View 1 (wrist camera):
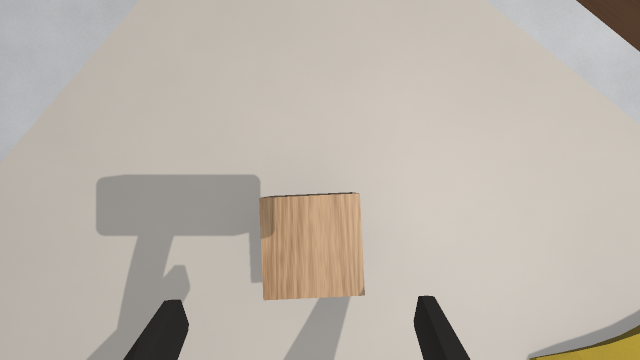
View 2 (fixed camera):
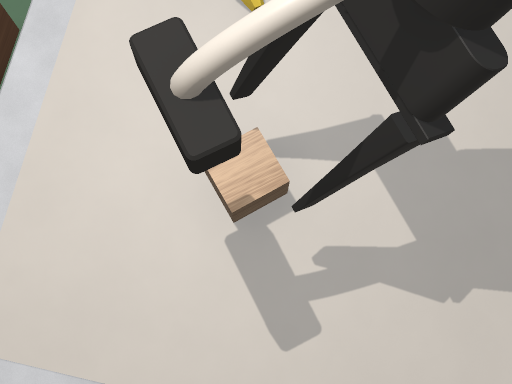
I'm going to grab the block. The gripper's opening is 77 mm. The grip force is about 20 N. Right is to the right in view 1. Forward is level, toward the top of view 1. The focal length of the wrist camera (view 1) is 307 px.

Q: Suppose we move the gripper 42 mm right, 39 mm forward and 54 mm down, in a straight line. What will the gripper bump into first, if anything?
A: The block

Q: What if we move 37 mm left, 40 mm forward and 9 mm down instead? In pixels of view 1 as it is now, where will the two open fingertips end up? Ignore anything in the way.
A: [97, 192] and [307, 189]
